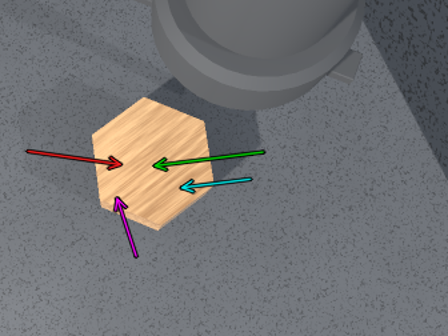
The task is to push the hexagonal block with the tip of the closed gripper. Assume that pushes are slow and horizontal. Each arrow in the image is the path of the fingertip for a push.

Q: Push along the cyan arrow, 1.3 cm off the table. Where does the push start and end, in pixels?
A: From (250, 179) to (182, 187)

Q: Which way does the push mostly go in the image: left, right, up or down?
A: left

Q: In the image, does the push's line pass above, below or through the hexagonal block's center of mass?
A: Below it

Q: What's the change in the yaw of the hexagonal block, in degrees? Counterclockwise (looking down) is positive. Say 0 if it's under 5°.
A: -15
